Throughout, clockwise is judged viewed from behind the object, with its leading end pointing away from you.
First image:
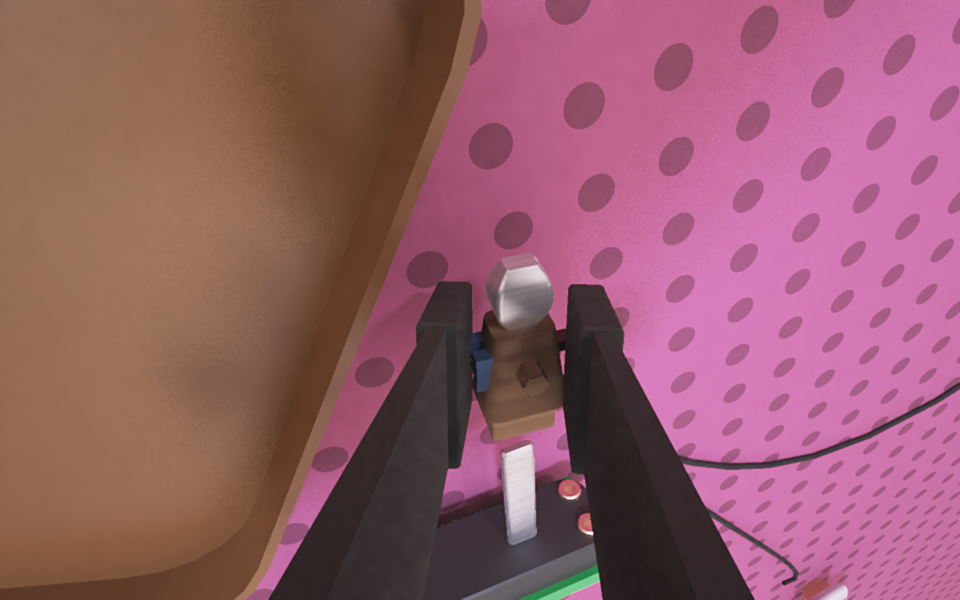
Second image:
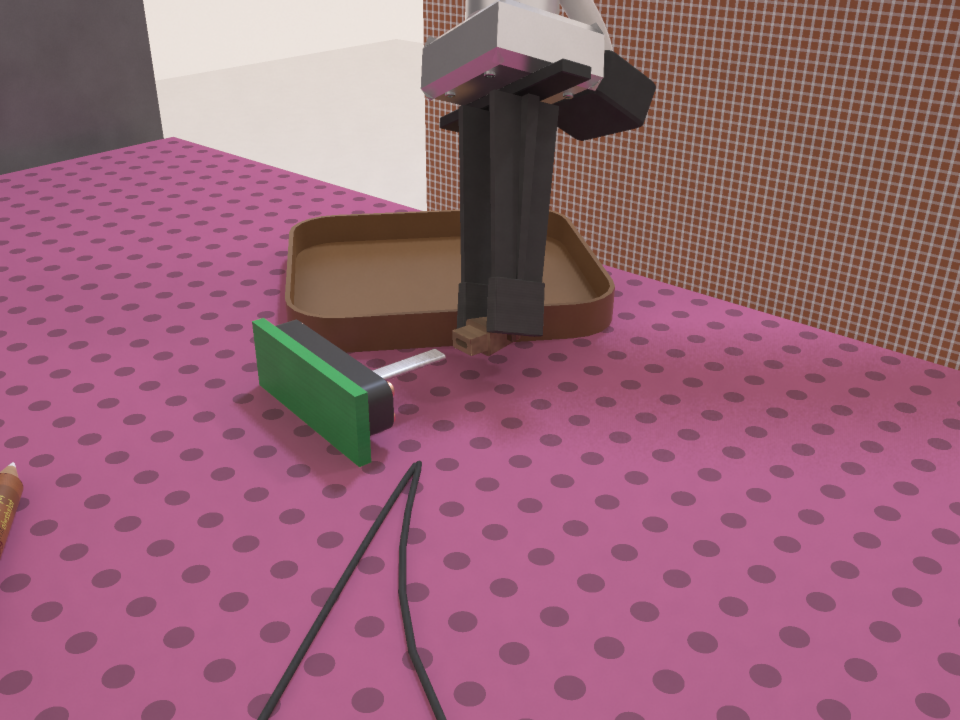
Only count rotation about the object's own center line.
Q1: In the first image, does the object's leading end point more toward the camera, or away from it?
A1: Away

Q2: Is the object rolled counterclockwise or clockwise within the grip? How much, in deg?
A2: 20 deg counterclockwise

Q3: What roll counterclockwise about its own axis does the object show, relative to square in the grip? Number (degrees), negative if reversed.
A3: 20

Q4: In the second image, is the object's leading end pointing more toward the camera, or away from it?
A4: Toward
